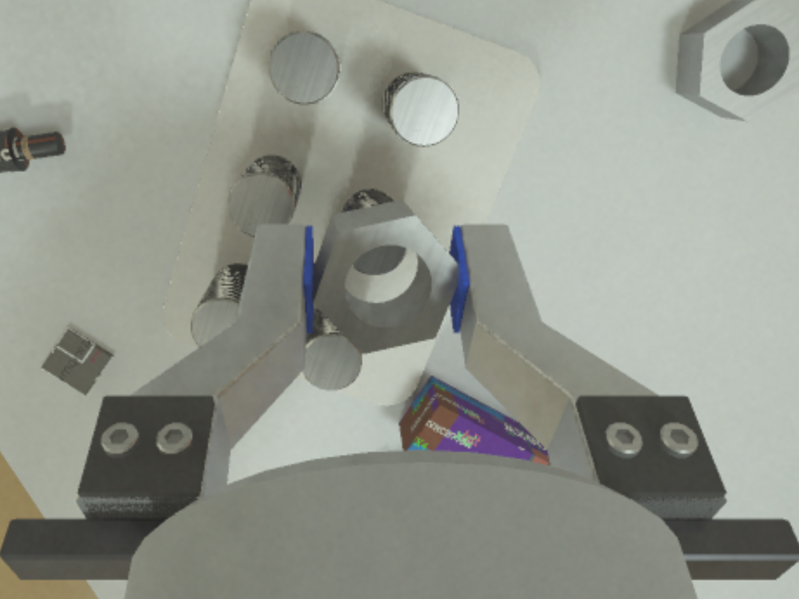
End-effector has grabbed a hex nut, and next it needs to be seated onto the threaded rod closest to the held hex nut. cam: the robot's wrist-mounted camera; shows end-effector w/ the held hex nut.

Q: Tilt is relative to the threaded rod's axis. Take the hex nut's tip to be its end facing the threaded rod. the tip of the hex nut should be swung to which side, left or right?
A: right

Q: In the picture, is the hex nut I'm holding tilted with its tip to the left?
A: Yes
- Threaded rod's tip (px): (375, 244)
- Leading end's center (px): (377, 265)
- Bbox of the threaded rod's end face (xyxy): [344, 214, 406, 274]
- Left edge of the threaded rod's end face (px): (344, 244)
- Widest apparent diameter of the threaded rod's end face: 62 px
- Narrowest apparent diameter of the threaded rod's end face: 59 px
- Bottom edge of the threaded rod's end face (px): (374, 274)
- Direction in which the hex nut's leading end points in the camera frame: [-0.10, -0.33, 0.94]
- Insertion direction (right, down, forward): [0.00, -0.31, 0.95]
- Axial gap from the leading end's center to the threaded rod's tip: 18.2 mm
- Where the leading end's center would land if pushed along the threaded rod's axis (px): (373, 243)
